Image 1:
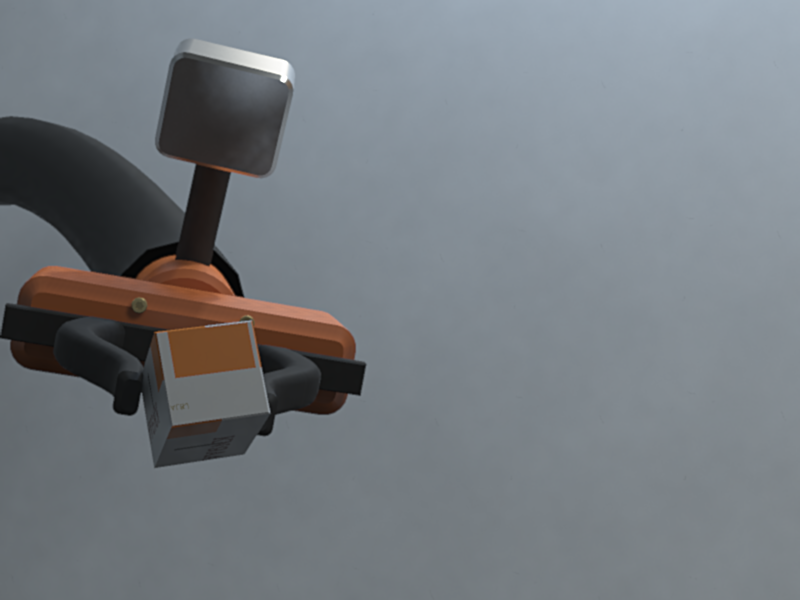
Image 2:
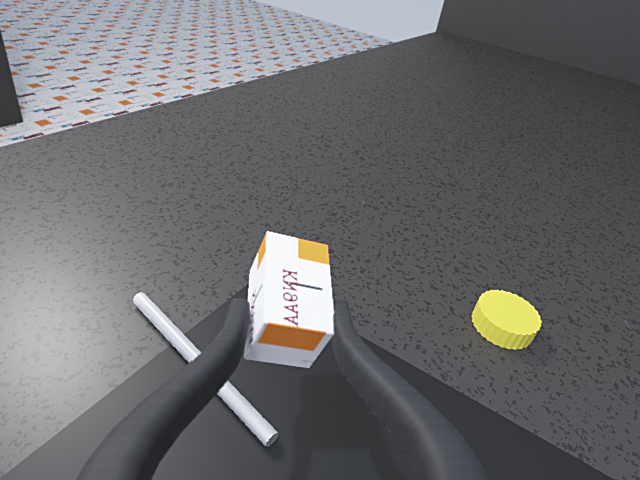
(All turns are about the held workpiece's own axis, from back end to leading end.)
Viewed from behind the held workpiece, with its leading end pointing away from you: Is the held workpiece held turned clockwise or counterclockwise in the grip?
clockwise
